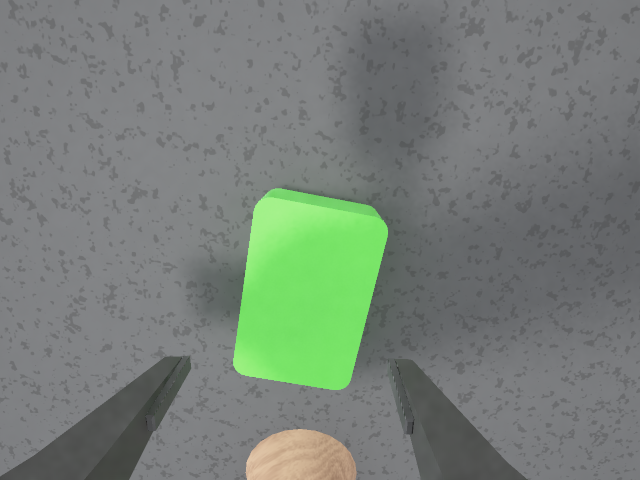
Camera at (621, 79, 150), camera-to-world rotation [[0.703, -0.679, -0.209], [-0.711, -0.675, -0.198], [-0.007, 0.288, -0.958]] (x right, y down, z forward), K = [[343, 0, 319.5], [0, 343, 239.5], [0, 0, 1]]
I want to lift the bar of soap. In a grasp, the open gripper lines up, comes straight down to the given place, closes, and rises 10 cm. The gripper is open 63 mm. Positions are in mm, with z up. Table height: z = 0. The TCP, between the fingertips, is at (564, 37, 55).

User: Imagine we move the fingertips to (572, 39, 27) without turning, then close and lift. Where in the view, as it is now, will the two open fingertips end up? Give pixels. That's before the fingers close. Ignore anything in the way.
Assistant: (227, 303) and (386, 305)

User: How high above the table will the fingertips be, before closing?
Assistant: 27 mm

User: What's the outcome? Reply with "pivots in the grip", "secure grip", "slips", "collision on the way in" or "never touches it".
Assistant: never touches it

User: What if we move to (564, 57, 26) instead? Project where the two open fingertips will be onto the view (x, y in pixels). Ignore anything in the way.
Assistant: (178, 284) and (339, 286)

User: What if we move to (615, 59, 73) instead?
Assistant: (227, 217) and (502, 220)

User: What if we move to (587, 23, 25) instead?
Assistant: (282, 302) and (439, 303)
